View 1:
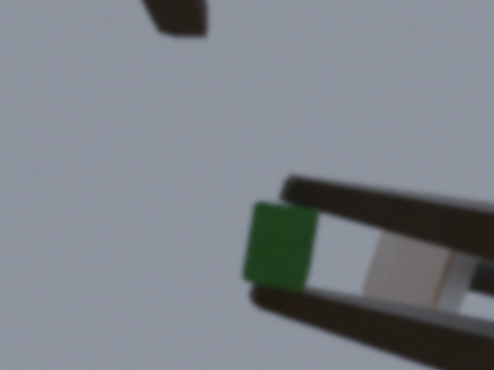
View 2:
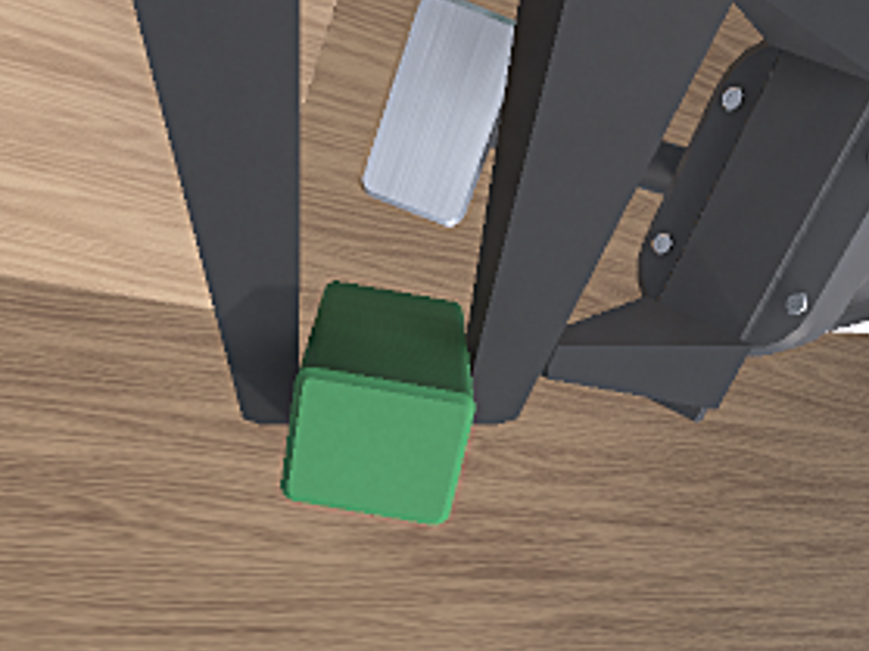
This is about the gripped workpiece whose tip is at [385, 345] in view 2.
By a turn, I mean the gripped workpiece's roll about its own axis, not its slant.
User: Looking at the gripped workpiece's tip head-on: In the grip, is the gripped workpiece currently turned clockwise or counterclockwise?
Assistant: Counterclockwise
